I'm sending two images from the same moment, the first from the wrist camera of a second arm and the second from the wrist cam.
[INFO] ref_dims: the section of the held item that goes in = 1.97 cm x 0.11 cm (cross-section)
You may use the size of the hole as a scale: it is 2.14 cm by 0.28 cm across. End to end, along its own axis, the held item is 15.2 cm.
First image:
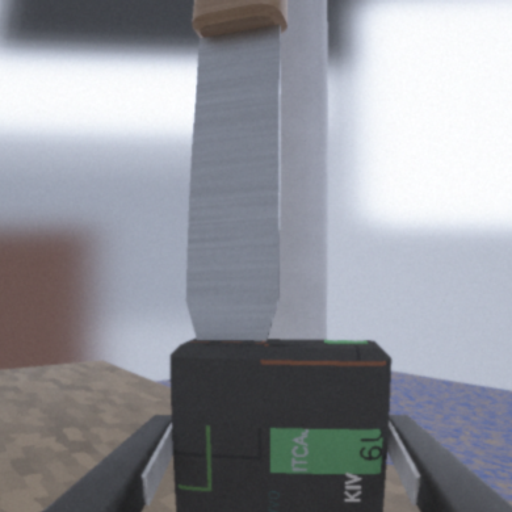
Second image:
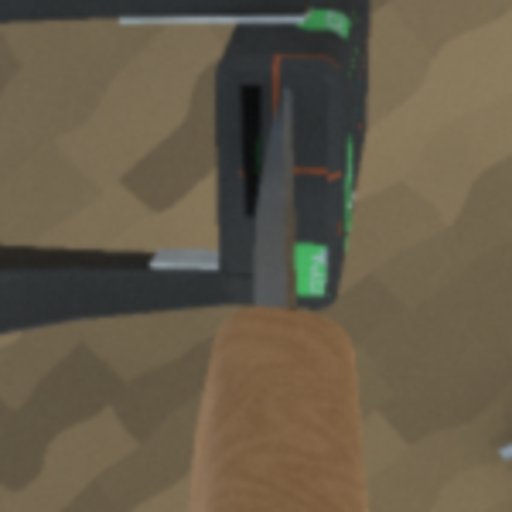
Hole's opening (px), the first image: (247, 344)
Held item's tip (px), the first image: (231, 340)
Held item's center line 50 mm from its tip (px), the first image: (236, 108)
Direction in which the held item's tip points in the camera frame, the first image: [0.00, 1.00, -0.06]
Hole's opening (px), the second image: (251, 153)
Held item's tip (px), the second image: (273, 131)
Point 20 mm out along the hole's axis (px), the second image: (232, 211)
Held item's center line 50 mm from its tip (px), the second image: (273, 294)
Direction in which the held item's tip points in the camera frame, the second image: [0.00, -0.62, 0.79]
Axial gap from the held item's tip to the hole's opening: 0.4 mm
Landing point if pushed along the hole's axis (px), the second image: (273, 130)
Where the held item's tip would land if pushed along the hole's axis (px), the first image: (231, 342)

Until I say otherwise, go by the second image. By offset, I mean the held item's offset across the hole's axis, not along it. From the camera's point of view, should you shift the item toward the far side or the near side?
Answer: The far side

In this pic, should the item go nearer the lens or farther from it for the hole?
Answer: Farther

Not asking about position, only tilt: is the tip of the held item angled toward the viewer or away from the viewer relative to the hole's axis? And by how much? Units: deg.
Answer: Away, 3 degrees

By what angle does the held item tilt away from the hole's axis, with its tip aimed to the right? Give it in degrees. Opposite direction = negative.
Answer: -6

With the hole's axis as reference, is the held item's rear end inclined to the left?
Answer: No

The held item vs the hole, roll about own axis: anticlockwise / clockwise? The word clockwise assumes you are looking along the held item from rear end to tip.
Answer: Clockwise

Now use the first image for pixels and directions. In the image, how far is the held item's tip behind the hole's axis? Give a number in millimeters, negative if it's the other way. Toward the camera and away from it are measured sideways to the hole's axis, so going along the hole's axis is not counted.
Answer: 3.7
